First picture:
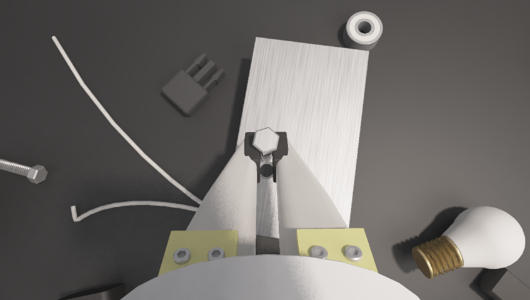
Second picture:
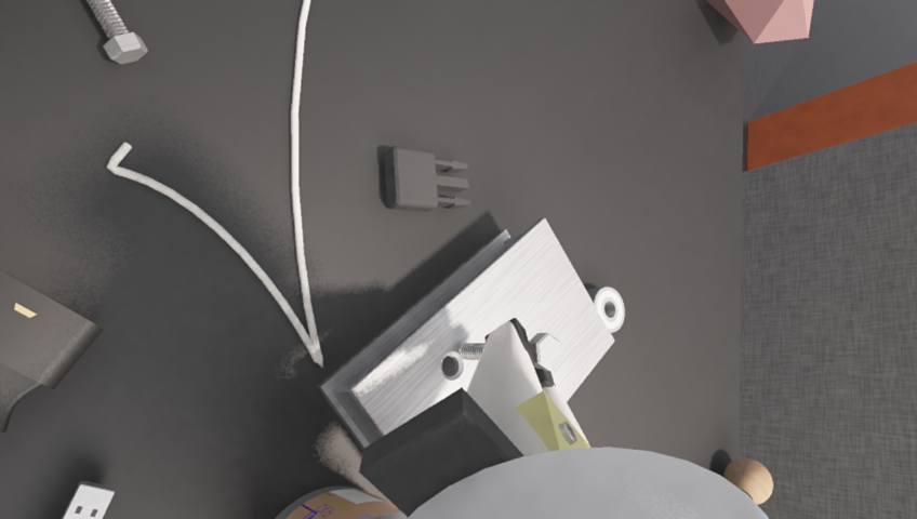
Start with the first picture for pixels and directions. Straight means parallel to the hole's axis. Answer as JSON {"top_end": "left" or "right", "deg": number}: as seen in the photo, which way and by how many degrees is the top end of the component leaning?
{"top_end": "right", "deg": 2.2}
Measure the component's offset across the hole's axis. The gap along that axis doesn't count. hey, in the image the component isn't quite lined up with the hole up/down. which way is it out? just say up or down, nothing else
up
